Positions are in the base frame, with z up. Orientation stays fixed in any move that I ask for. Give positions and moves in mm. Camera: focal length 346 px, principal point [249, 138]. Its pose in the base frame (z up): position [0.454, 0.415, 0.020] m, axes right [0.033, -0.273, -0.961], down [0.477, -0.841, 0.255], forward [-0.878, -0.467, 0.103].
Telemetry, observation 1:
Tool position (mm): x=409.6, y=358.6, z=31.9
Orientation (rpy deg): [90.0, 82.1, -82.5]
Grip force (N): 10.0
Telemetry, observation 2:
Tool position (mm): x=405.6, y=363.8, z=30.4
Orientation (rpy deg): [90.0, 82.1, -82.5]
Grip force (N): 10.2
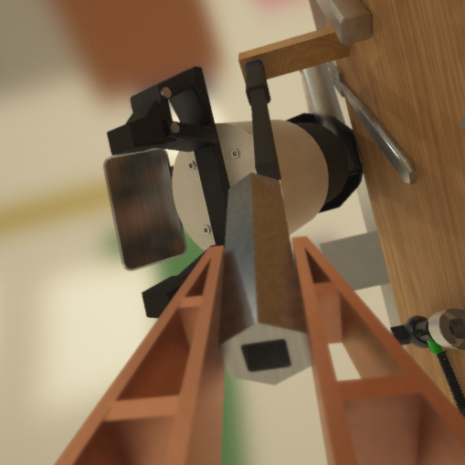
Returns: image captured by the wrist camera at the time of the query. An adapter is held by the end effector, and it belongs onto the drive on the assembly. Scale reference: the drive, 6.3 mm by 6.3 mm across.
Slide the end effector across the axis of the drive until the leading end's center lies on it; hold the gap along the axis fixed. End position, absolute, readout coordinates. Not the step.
x=405.7, y=362.8, z=26.7
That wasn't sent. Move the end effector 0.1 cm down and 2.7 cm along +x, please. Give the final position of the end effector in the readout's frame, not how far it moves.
x=432.6, y=363.8, z=29.4
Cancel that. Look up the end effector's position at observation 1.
x=409.6, y=358.6, z=31.9
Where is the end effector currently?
x=405.6, y=363.8, z=30.4
